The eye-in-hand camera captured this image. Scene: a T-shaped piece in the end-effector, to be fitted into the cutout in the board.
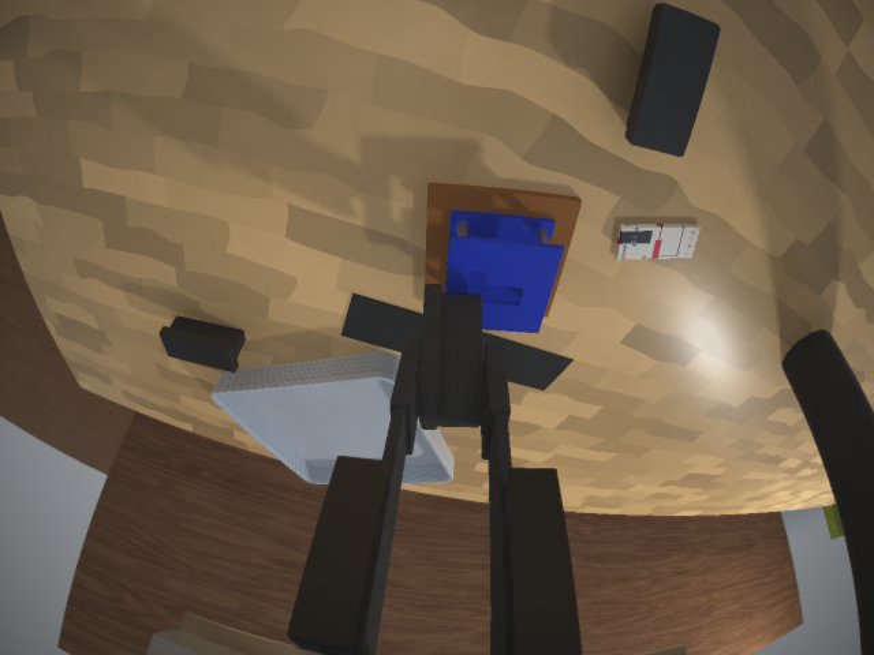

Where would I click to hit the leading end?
[452, 297]

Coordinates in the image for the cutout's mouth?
[494, 295]

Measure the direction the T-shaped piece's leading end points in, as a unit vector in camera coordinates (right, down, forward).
[0.03, -0.90, 0.43]

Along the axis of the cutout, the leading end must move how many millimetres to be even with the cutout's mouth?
3.4 mm

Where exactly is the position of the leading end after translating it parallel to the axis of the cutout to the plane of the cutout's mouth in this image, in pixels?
[453, 292]

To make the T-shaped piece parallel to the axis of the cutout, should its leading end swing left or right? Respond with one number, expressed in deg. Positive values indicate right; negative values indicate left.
0

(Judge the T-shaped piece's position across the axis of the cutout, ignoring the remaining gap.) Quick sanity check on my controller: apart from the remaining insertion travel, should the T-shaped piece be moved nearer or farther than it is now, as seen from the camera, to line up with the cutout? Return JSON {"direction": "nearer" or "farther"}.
{"direction": "farther"}

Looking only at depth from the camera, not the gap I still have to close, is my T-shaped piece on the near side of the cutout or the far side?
It's on the near side.

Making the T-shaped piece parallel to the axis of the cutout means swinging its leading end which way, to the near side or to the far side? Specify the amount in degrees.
far side, 18 degrees

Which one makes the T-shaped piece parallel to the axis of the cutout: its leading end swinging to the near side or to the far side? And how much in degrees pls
far side, 18 degrees

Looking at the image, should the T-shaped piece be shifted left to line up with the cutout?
No

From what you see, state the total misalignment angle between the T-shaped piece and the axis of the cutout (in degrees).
18 degrees
